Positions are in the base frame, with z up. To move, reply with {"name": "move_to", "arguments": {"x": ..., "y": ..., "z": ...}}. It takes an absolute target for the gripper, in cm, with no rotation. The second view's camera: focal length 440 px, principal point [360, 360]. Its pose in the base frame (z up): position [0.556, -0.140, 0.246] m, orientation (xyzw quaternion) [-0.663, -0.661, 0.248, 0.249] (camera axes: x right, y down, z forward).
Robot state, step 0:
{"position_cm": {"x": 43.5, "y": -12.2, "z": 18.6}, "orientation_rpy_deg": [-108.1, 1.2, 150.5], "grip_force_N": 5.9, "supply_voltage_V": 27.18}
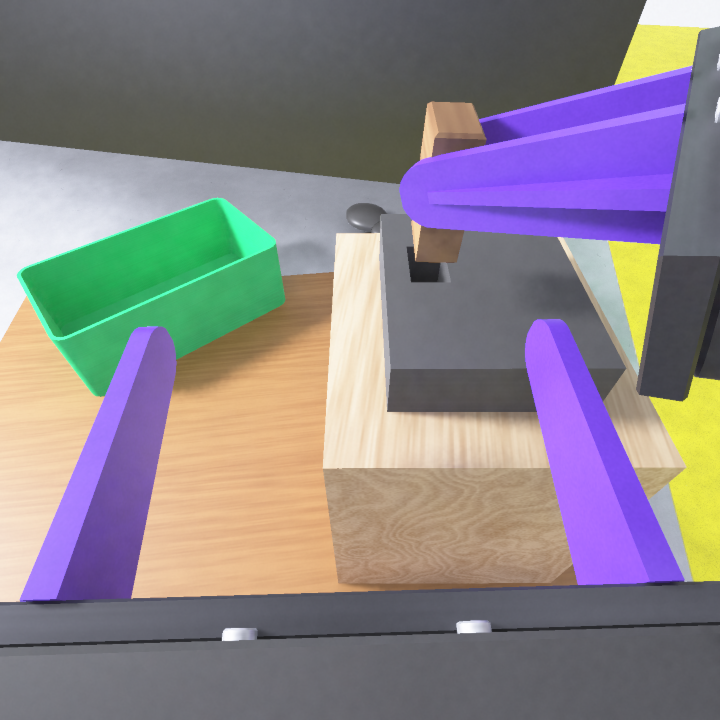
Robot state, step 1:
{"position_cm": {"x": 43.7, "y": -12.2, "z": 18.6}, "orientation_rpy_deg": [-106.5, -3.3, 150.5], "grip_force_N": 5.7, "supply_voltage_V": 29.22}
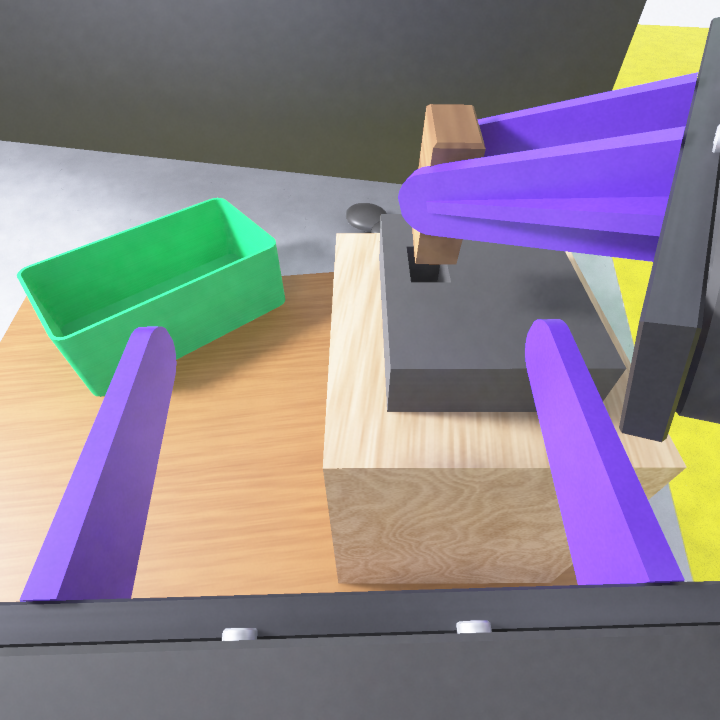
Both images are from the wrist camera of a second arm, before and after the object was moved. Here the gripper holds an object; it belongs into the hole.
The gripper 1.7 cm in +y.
{"name": "move_to", "arguments": {"x": 43.7, "y": -10.5, "z": 18.6}}
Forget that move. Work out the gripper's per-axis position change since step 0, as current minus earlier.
{"x": 0.2, "y": 0.0, "z": 0.0}
